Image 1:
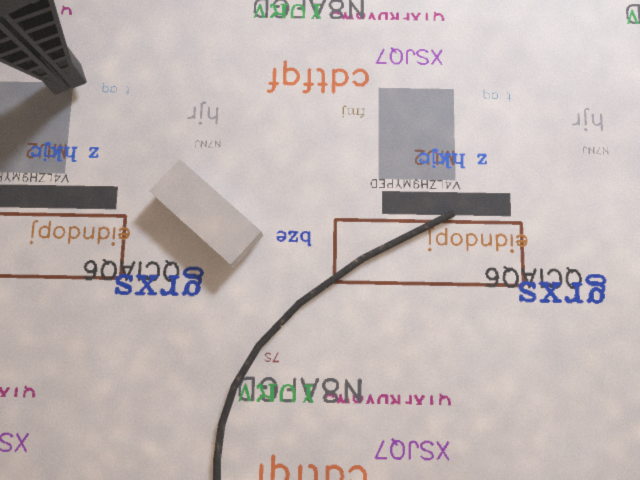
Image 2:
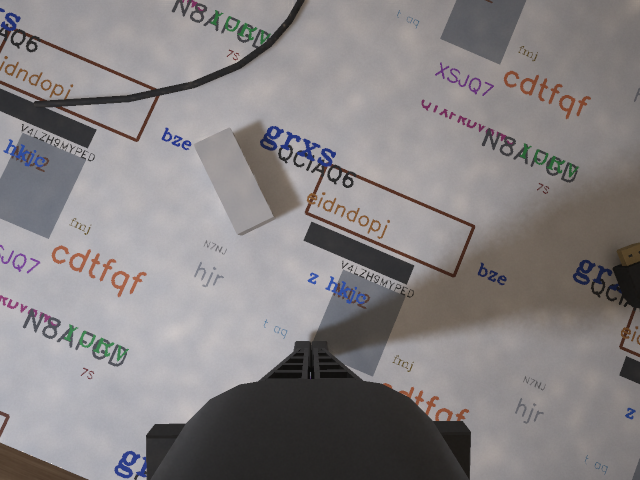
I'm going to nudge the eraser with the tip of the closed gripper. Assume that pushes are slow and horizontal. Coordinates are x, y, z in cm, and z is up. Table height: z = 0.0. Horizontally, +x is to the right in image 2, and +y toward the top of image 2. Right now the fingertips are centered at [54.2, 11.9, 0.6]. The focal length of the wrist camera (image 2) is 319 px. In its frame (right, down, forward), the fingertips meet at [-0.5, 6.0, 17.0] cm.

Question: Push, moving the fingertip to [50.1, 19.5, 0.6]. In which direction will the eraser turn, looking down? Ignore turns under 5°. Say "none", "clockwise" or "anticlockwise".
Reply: clockwise

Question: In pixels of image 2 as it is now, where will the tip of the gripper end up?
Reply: [234, 209]

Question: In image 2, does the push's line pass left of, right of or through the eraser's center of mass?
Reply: Left of it
